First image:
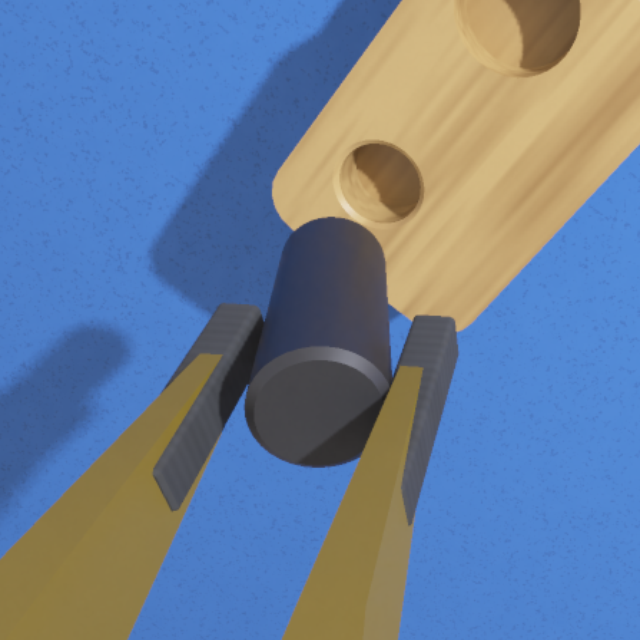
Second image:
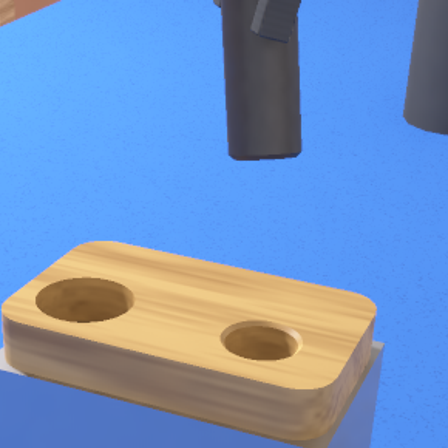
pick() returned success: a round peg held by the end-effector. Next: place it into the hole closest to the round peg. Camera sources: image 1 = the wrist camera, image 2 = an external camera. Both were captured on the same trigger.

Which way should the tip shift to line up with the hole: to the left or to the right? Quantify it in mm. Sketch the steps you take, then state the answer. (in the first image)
Tip at (334, 261), hole at (378, 185)
Gap along the axis ≈ 47.0 mm
Pushed straight in, it lands at (403, 186)
Its miss has a component of 25.0 px to the right
Scale that way ≈ 4.22 px/mm
Offset = 25.0 / 4.22 = 5.9 mm
So: Left, 5.9 mm
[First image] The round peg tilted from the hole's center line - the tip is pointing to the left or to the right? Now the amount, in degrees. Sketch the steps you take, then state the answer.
Tip at (334, 261)
50 mm back along its center line: (320, 410)
If it were straight, that would be at (194, 414)
The difference has a component of 117.4 px to the right
At about 7.88 px/mm, that's 117.4 / 7.88 = 14.9 mm
Its rear end leans asin(14.9 / 50) = 17° that way, so its tip points to the left
So: Left, 17°
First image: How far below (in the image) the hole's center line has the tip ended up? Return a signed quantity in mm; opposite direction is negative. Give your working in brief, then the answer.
Tip at (334, 261), hole at (378, 185)
Gap along the axis ≈ 47.0 mm
Pushed straight in, it lands at (403, 186)
Its miss has a component of 0.4 px toward the bottom of the picture
Scale that way ≈ 4.2 px/mm
Offset = 0.4 / 4.2 = 0.1 mm
So: 0.1
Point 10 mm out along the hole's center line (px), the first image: (365, 198)
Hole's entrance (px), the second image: (261, 339)
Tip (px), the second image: (265, 158)
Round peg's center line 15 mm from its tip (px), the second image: (262, 93)
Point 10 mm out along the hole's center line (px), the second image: (264, 305)
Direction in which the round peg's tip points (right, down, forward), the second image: [0.05, 0.97, 0.25]
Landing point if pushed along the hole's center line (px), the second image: (253, 329)
